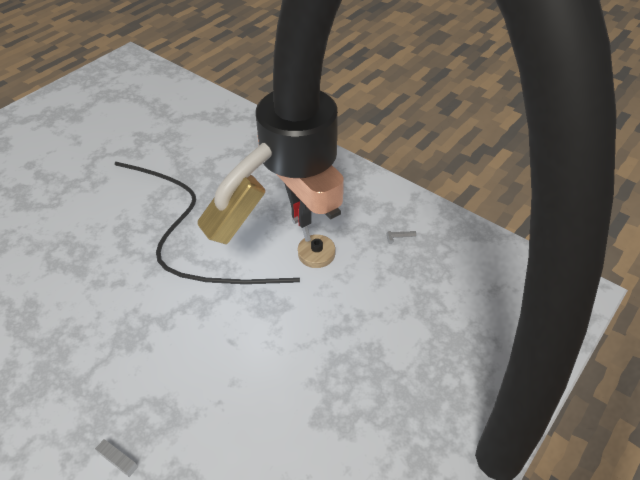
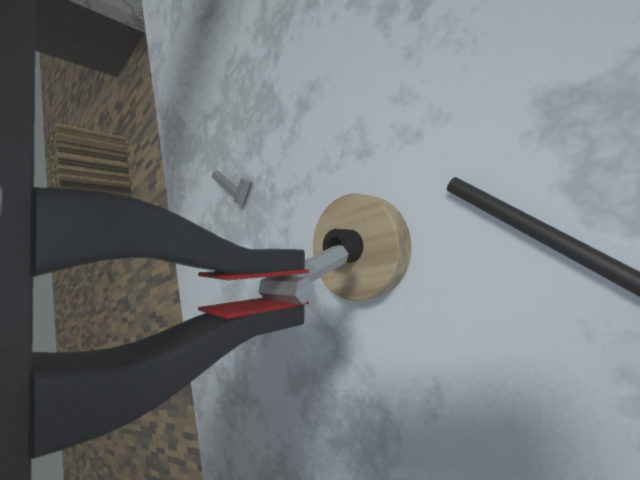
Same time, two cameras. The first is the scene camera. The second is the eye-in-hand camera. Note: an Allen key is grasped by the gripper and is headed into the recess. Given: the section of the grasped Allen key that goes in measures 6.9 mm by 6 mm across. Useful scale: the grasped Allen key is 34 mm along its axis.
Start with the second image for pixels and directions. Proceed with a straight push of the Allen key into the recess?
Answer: No. Swing the Allen key's back end 16.6° toward the top of the picture, pivoting on its leading end. Twist it 9.8° anticlockwise, as seen from its back end. Move the Allen key 0.3 cm toward the top of the picture and 1.0 cm further from the camera. Then guide it straight in.
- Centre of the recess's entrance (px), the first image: (316,242)
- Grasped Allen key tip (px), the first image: (308,240)
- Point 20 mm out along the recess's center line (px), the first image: (316,230)
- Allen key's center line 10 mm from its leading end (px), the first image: (306,232)
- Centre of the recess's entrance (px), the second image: (334,246)
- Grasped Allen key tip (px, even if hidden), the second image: (340,253)
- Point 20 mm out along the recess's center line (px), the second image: (296,246)
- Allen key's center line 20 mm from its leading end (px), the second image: (302,274)
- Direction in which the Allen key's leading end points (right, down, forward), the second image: [0.62, -0.28, 0.73]
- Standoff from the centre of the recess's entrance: 0.9 cm
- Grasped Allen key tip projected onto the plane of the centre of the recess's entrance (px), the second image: (356,253)
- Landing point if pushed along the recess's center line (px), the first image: (308,245)
